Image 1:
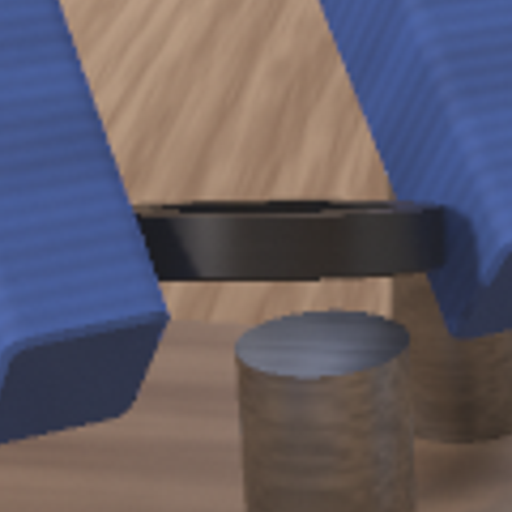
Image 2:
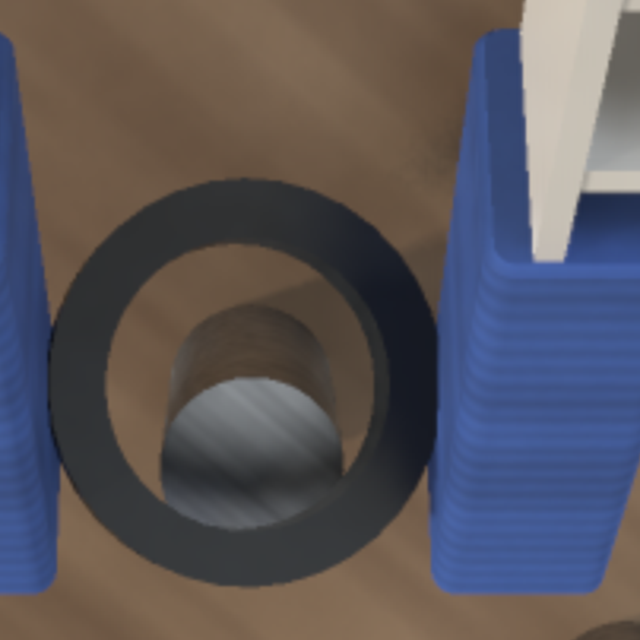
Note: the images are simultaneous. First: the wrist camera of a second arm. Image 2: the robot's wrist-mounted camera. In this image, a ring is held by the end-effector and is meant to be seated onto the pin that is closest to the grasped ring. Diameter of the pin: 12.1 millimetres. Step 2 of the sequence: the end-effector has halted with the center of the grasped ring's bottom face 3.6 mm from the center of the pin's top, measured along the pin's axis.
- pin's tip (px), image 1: (322, 342)
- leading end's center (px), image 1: (274, 269)
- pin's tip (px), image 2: (252, 470)
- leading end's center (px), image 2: (238, 388)
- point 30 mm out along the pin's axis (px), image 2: (253, 624)
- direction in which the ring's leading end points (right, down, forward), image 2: [-0.15, -0.19, 0.97]
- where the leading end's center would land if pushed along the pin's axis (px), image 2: (238, 374)
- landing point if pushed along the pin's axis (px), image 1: (276, 316)

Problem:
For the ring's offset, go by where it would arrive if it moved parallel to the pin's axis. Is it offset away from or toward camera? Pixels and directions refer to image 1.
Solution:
Away

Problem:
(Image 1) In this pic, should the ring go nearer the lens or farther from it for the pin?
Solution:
Nearer

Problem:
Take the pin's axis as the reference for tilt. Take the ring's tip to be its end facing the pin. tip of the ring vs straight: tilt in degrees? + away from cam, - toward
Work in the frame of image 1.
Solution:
-17°

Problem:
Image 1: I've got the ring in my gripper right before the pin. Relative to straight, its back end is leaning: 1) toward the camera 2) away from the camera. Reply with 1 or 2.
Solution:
2

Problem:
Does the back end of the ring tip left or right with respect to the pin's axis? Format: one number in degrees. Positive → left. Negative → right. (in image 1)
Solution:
-3

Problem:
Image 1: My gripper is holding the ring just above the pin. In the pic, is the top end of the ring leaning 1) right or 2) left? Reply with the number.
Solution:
1
